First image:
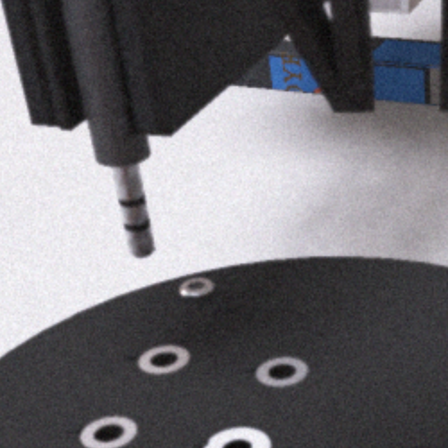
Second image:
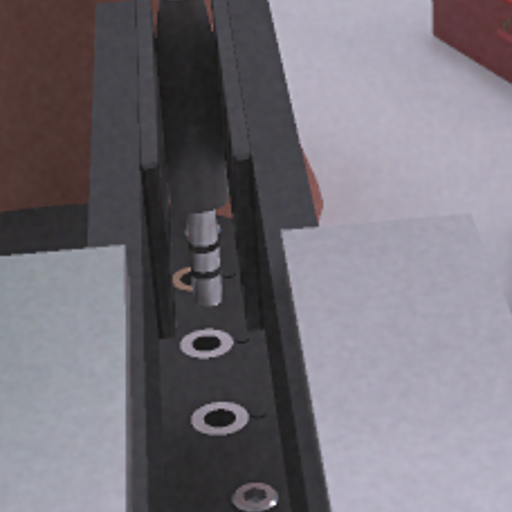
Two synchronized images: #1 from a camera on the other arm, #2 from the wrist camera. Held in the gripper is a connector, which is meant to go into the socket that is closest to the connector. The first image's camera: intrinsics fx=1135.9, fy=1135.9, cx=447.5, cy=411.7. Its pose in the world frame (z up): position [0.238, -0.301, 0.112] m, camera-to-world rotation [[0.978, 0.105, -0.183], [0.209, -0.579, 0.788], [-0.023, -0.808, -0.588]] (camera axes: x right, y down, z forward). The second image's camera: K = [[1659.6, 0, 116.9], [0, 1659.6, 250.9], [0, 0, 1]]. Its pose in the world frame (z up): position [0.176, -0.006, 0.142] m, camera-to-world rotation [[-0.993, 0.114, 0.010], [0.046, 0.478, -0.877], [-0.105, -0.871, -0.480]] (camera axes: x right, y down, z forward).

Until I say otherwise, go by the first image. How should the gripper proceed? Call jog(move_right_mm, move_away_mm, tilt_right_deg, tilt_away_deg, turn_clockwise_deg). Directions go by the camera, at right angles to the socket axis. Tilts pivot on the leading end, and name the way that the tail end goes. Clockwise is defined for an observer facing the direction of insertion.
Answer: jog(-0.1, 0.0, 0, 0, 0)
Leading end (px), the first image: (143, 254)
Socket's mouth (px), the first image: (164, 359)
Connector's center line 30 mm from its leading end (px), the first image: (97, 29)
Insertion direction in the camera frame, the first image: [0.02, 0.81, 0.59]
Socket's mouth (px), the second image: (219, 418)
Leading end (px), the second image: (208, 302)
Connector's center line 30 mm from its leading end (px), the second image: (187, 71)
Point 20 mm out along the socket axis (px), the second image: (207, 280)
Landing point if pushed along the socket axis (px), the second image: (219, 418)
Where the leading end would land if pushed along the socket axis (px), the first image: (164, 359)
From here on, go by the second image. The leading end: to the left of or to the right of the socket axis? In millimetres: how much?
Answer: Left, 0.1 mm
